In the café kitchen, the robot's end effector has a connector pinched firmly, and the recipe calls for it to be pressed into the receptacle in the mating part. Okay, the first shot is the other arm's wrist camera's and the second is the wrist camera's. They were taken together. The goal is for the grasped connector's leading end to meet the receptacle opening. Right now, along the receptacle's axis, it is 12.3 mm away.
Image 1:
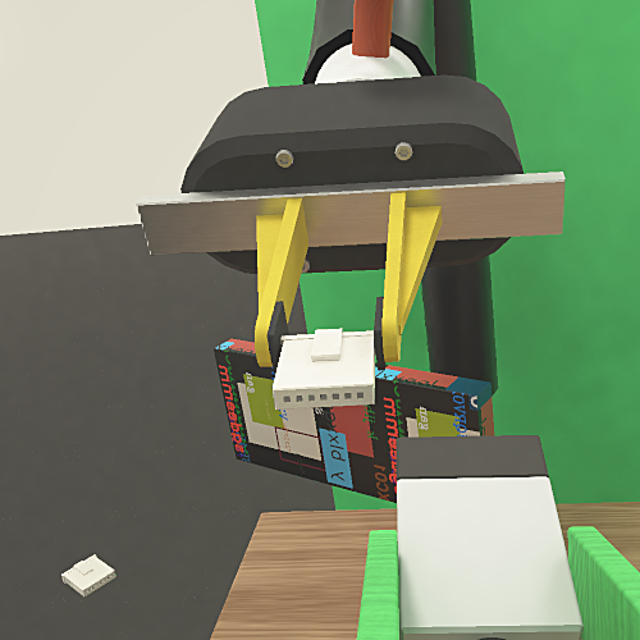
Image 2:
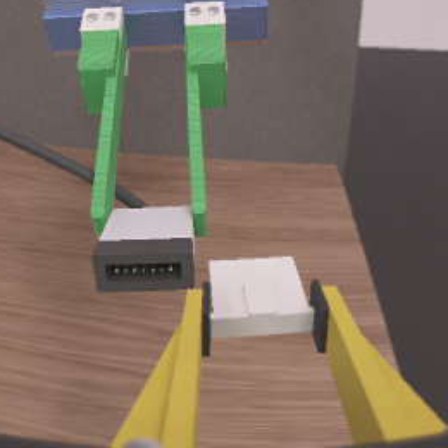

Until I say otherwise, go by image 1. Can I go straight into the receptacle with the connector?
No. Tilt the connector's tail end 10 degrees toward the camera, pivoting on its leading end. Turn it 2 degrees counterclockwise, as seen from its tail end. Shift the connector 28 mm right and 5 mm away from the camera. Then slide it straight in.
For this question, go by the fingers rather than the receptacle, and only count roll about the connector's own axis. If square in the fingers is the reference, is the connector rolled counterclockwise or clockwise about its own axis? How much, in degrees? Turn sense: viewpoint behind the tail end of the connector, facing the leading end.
counterclockwise, 1 degree
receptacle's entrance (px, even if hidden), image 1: (466, 457)
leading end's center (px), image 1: (323, 397)
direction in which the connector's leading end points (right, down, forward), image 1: [0.00, 0.42, -0.91]
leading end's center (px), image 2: (250, 266)
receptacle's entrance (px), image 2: (143, 272)
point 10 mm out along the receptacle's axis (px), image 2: (140, 288)
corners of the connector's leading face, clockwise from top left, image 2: (209, 260), (291, 255), (291, 272), (209, 276)
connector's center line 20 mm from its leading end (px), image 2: (260, 314)
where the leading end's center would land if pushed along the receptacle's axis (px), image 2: (246, 248)
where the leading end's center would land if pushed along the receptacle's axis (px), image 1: (319, 439)
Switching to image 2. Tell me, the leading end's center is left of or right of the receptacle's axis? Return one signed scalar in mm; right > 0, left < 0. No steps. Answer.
28
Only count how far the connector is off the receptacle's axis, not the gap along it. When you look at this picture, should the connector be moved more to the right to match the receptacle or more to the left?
left
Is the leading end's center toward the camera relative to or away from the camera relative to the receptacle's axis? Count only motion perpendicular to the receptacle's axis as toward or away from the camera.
toward
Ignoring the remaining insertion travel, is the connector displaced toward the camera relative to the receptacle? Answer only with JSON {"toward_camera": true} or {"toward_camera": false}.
{"toward_camera": true}
